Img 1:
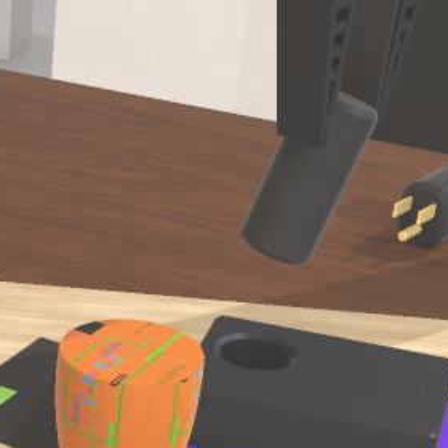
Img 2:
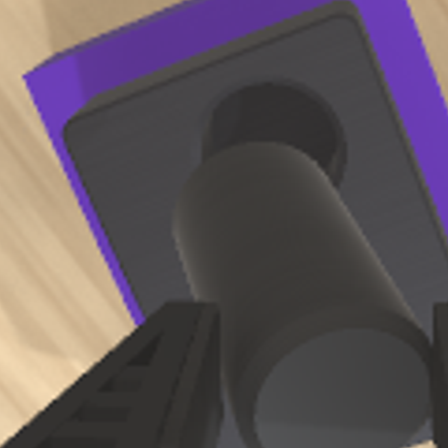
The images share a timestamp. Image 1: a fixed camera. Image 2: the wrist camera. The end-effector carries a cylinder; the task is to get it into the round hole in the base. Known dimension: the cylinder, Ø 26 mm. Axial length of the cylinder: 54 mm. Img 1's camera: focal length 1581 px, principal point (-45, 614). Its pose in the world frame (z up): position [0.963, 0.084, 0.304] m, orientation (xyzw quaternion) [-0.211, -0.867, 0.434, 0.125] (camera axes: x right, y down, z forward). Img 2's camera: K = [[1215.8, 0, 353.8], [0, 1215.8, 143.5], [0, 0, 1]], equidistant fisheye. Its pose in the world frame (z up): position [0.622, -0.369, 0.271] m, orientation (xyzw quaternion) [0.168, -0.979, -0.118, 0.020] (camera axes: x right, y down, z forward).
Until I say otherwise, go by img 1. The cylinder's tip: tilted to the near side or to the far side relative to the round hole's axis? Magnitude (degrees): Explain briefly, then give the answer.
If it were straight, the cylinder would be seen about 68° from end-on
It's seen about 78° from end-on
Its rear end leans 78 - 68 = 10° to the far side, so its tip points to the near side
Answer: Near side, 10 degrees
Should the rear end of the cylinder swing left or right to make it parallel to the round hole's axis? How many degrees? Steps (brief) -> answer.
Tip at (272, 250)
50 mm back along its center line: (338, 110)
If it were straight, that would be at (295, 105)
The difference has a component of 42.8 px right
At about 3.12 px/mm, that's 42.8 / 3.12 = 13.7 mm
Its rear end leans asin(13.7 / 50) = 16° that way, so its tip points left
Answer: Left, 16 degrees
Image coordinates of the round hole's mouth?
(255, 350)
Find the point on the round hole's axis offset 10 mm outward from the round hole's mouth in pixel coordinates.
(260, 325)
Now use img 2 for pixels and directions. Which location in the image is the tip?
(252, 212)
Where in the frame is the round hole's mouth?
(268, 152)
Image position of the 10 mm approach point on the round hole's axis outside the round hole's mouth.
(265, 166)
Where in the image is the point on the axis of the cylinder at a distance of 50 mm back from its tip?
(334, 386)
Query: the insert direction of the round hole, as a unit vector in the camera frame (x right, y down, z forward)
[0.00, -0.24, 0.97]
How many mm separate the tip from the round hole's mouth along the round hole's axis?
38.1 mm
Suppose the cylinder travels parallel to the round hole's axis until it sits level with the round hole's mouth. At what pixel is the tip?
(268, 153)
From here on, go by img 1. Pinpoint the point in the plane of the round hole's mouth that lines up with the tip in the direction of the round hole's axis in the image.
(256, 351)
